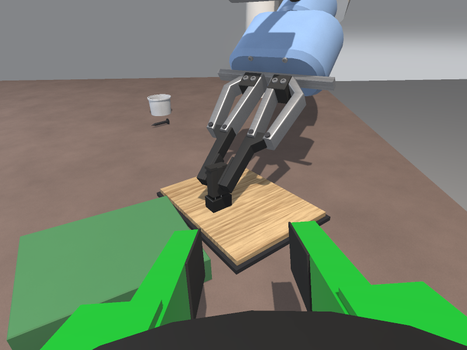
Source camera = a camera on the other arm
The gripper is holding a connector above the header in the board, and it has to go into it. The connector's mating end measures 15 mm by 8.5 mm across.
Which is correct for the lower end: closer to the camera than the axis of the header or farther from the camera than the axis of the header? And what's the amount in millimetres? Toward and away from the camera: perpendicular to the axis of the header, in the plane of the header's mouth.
0 mm
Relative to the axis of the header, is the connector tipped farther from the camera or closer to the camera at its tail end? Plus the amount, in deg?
Farther, 7°
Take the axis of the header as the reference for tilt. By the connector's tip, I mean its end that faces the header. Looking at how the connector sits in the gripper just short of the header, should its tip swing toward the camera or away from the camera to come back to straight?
Its tip should swing 7° away from the camera.
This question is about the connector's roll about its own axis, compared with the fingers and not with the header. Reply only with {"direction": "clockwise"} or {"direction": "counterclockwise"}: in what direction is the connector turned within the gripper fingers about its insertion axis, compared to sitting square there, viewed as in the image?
{"direction": "clockwise"}
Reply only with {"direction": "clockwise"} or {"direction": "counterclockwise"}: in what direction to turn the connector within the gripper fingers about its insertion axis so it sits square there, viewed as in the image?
{"direction": "counterclockwise"}
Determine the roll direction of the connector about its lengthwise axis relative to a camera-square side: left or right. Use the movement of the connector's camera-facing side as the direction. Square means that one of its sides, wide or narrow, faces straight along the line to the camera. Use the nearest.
Right
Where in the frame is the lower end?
[217, 193]
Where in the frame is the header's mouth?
[218, 194]
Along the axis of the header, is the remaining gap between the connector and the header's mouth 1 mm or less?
Yes
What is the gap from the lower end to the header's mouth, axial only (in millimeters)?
1 mm
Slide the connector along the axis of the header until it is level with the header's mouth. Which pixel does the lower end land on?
[217, 194]
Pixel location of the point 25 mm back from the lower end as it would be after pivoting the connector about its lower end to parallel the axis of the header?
[216, 166]
